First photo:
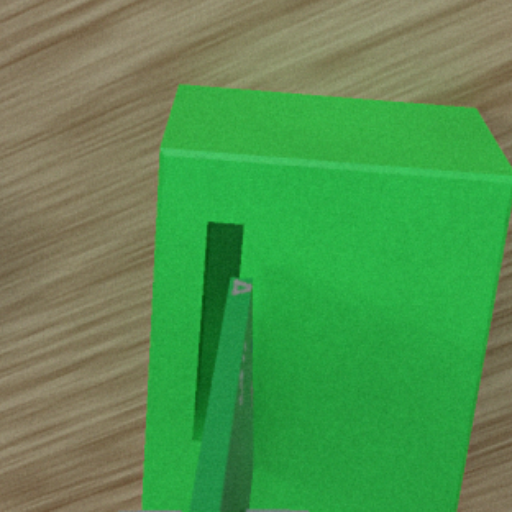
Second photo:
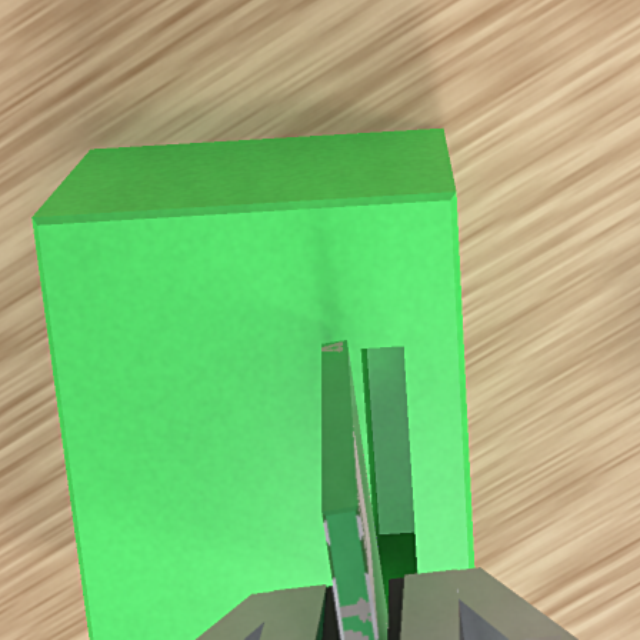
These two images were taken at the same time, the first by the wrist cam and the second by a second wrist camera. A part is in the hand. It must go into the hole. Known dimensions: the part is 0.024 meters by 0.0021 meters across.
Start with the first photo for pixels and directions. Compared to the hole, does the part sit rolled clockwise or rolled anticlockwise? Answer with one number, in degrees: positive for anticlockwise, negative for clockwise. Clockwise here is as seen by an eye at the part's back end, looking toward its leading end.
4
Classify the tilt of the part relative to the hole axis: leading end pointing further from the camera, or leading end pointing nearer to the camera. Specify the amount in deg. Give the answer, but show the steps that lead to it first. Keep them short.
If it were straight, the part would be seen about 33° from end-on
It's seen about 40° from end-on
Its back end leans 40 - 33 = 7° further from the camera, so its leading end points nearer to the camera
Final answer: nearer, 7°
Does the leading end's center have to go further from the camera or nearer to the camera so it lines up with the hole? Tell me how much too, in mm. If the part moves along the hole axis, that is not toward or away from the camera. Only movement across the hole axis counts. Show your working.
The first photo: leading end at [242, 377], hole at [217, 336]
The second photo: leading end at [355, 480], hole at [391, 484]
Let g be the gap along the axis, d the offset away from the first photo's camera, and s the offset to the right in the first photo
s ≈ 2.9 mm
In the first photo it looks 3.7 mm out along the axis: 0.51 g + 0.86 d - 0.02 s = 3.7
In the second photo it looks -0.4 mm out along the axis: 0.5 g - 0.86 d + 0.04 s = -0.4
Solving: g = 3.2 mm, d = 2.5 mm
Final answer: nearer, 2.5 mm
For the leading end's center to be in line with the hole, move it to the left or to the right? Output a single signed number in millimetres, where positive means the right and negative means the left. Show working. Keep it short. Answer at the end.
Leading end at [242, 377], hole at [217, 336]
Gap along the axis ≈ 3.2 mm
Pushed straight in, it lands at [243, 360]
Its miss has a component of 28.1 px to the right
Scale that way ≈ 9.8 px/mm
Offset = 28.1 / 9.8 = 2.9 mm
Final answer: -2.9
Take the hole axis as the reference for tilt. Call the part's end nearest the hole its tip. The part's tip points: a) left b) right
b
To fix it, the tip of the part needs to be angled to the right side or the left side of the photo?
It needs to be angled to the left side.
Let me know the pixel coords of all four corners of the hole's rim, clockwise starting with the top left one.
[207, 221], [244, 224], [225, 443], [192, 440]
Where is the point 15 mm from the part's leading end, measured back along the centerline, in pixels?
[227, 490]
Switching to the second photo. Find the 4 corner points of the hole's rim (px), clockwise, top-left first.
[360, 348], [403, 345], [420, 613], [379, 616]
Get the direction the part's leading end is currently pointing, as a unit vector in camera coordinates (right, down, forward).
[-0.08, -0.12, 0.99]
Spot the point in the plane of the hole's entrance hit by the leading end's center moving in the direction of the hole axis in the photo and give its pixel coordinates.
[355, 460]
